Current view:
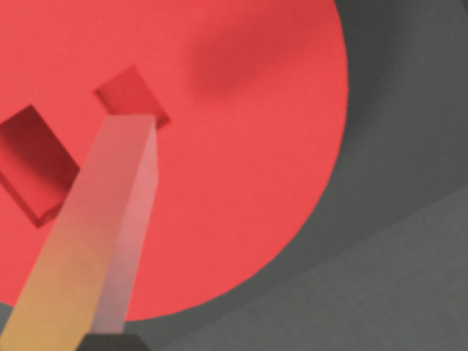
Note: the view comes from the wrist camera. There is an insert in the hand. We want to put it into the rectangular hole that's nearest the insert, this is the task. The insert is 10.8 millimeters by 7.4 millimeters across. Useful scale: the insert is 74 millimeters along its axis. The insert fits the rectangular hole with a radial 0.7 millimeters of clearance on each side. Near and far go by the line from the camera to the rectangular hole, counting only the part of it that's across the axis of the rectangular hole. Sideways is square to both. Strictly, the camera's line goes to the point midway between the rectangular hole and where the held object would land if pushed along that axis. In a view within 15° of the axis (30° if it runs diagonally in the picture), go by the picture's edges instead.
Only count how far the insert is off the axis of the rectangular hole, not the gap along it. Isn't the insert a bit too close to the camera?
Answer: Yes
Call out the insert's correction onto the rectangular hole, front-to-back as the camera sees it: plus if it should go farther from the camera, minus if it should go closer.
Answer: +2 mm
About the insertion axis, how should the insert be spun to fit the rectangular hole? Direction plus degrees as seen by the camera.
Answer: CCW 32°
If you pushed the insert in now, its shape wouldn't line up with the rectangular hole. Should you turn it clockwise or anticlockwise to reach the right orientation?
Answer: Turn it anticlockwise.
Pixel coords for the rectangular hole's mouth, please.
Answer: (132, 107)
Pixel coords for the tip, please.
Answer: (132, 148)
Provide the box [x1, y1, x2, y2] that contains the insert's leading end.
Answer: [106, 114, 158, 180]
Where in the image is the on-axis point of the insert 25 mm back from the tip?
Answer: (110, 214)
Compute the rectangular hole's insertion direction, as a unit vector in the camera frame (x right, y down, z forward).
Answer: [0.00, -0.43, 0.90]
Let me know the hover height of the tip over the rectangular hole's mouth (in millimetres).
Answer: 23 mm
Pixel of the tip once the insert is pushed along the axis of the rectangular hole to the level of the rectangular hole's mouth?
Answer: (149, 104)
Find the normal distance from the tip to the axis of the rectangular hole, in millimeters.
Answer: 3 mm
